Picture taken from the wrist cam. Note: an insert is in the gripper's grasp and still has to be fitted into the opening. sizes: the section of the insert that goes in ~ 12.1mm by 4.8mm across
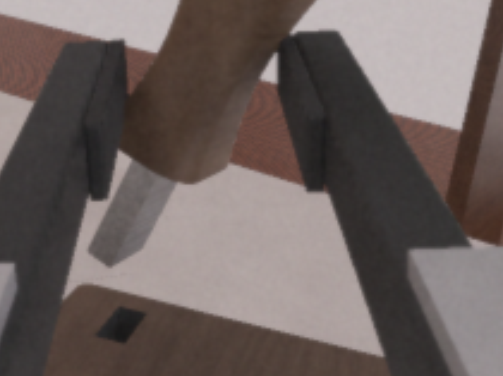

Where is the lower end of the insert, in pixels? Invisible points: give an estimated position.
(114, 251)
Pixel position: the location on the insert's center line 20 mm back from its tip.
(167, 147)
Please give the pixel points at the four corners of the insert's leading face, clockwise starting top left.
(86, 252), (118, 235), (140, 250), (109, 268)
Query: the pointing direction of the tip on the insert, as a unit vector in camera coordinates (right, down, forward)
[-0.43, 0.84, 0.32]
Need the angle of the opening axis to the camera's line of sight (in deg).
64
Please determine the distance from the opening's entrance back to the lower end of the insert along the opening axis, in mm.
10
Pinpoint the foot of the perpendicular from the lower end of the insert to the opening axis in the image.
(130, 264)
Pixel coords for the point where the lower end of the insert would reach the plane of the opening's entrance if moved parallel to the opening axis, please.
(106, 309)
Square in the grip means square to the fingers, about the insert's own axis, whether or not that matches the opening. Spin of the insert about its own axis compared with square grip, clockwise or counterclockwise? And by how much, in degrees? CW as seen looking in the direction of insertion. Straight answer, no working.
24 deg clockwise
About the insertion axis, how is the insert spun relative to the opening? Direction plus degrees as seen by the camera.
CW 9°
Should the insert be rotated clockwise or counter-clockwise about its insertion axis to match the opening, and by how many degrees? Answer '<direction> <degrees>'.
counter-clockwise 9
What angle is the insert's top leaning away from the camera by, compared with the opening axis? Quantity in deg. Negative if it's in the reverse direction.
-5
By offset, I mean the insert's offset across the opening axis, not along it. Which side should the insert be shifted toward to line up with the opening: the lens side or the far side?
the lens side
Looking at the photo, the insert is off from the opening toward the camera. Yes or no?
No
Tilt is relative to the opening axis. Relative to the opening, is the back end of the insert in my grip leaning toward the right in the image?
Yes
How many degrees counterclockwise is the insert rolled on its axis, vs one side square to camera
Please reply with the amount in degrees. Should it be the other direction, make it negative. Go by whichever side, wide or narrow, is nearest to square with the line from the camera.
-16
